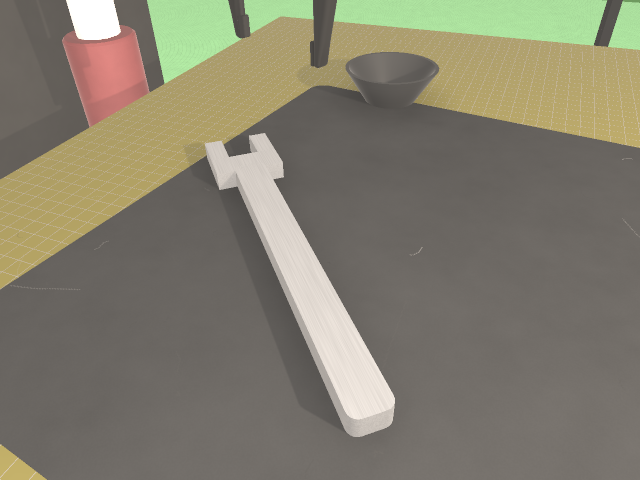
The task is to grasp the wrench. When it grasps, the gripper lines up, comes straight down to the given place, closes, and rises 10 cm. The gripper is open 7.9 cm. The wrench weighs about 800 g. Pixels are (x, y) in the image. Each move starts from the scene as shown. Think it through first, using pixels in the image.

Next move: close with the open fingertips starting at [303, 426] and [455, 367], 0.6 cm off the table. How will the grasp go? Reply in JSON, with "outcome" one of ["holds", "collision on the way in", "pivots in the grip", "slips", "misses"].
Way in: clear.
The fingers overlap it by 0.8 cm from their tips.
Width at the pads: 2.3 cm
Once gripped, the pads press on it head-on.
Weight: about 800 g
Center of mass: [277, 228], 14.1 cm horizontally from the middle of where it's gripped
That's more twist than the pads can resist.
Answer: {"outcome": "pivots in the grip"}

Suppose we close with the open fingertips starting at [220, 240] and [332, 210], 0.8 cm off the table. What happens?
Way in: clear.
The fingers overlap it by 0.6 cm from their tips.
Width at the pads: 2.3 cm
Once gripped, the pads press on it head-on.
Weight: about 800 g
Center of mass: [277, 228], 0.2 cm horizontally from the middle of where it's gripped
The pads can hold that.
Answer: It's held firmly, and lifts cleanly.

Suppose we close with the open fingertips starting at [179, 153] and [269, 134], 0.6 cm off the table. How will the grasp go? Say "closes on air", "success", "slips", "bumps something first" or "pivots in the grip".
Way in: clear.
Between the pads: nothing. They close 0.4 cm to the side of it.
Answer: closes on air

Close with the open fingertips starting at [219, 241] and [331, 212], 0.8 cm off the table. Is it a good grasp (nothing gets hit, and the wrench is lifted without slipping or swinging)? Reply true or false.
Way in: clear.
The fingers overlap it by 0.6 cm from their tips.
Width at the pads: 2.3 cm
Once gripped, the pads press on it head-on.
Weight: about 800 g
Center of mass: [277, 228], 0.2 cm horizontally from the middle of where it's gripped
The pads can hold that.
Answer: true

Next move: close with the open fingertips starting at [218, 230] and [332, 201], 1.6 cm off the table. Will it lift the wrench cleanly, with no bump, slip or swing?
Way in: clear.
Between the pads: nothing. They close 0.2 cm short of it.
Answer: No.

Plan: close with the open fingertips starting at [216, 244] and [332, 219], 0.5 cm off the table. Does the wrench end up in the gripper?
Way in: clear.
The fingers overlap it by 0.9 cm from their tips.
Width at the pads: 2.3 cm
Once gripped, the pads press on it head-on.
Weight: about 800 g
Center of mass: [277, 228], 0.1 cm horizontally from the middle of where it's gripped
The pads can hold that.
Answer: Yes.

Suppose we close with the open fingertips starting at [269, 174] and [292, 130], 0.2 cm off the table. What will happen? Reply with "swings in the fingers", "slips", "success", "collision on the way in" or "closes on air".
Way in: a finger hits the wrench at [273, 163].
Answer: collision on the way in

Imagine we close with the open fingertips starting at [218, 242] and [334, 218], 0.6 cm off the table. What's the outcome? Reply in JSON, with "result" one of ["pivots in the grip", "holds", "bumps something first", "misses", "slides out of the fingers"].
Way in: clear.
The fingers overlap it by 0.7 cm from their tips.
Width at the pads: 2.3 cm
Once gripped, the pads press on it head-on.
Weight: about 800 g
Center of mass: [277, 228], 0.1 cm horizontally from the middle of where it's gripped
The pads can hold that.
Answer: {"result": "holds"}
